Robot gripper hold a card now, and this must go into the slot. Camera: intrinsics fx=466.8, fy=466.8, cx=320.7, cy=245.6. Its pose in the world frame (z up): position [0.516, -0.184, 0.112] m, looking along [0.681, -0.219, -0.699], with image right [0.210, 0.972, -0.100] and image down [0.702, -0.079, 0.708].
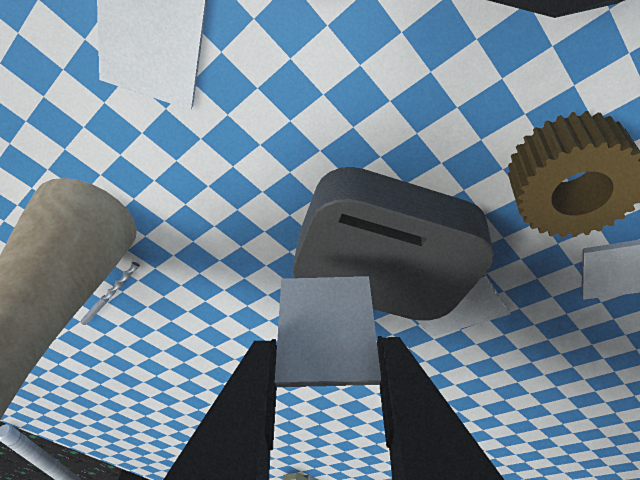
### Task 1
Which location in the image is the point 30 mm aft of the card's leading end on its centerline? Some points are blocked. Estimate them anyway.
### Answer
x=327, y=376

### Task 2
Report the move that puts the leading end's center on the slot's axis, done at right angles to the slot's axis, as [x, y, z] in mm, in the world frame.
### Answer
[-4.6, 16.4, 0.0]

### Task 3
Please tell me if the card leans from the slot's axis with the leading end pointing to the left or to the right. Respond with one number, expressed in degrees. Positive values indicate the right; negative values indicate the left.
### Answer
-6.5

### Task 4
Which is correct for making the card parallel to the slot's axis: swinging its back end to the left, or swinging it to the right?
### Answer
Left

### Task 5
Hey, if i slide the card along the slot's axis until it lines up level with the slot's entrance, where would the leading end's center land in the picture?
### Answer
x=329, y=246

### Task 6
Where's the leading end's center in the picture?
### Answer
x=325, y=279

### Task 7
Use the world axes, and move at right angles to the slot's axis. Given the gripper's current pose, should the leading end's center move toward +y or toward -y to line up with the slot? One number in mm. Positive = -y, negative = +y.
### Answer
-16

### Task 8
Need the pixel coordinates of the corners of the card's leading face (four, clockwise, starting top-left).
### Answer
x=281, y=278, x=368, y=275, x=368, y=281, x=282, y=283

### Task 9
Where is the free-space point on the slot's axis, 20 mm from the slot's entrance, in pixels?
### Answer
x=382, y=284

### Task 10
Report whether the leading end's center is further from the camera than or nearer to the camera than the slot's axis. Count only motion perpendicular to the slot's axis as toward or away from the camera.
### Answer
Further

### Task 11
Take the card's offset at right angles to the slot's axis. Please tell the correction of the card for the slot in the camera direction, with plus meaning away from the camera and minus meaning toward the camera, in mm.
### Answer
-8 mm

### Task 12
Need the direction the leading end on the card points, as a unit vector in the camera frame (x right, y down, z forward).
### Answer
[-0.01, -0.69, 0.73]

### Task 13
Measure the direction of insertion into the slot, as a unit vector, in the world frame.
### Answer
[0.00, 0.00, -1.00]

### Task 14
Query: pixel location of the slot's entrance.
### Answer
x=382, y=230

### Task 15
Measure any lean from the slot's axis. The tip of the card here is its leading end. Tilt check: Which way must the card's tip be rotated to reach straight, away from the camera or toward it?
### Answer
The tip must be rotated 1.9° toward the camera.

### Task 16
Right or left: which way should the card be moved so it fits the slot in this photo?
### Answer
right

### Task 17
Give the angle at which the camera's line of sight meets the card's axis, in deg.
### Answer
47.6 degrees

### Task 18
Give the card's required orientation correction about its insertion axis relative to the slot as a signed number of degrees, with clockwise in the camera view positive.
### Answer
18.1°

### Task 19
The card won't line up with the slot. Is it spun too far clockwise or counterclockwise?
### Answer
It's spun 18.1° too far counterclockwise.

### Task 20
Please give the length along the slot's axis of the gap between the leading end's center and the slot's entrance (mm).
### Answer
13 mm
